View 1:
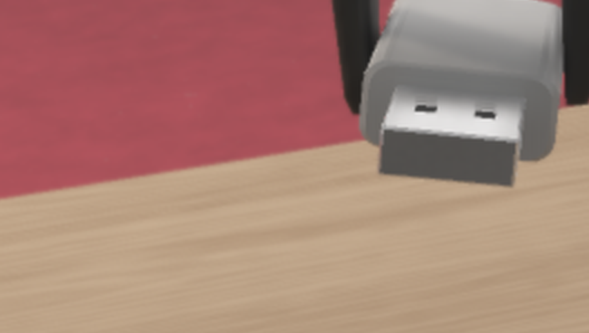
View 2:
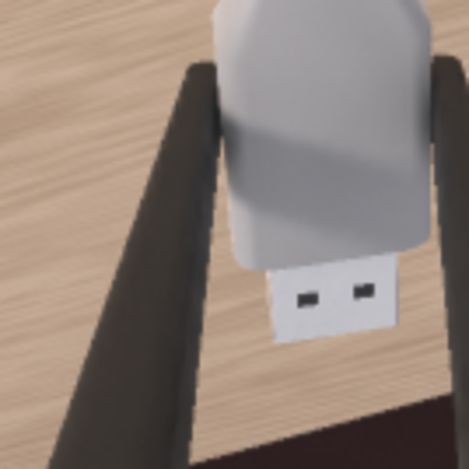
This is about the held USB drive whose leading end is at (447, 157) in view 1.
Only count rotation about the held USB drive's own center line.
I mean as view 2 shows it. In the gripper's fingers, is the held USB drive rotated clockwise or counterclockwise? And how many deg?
Counterclockwise, 9°
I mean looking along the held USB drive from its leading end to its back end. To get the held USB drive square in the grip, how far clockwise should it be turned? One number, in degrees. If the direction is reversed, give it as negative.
-9
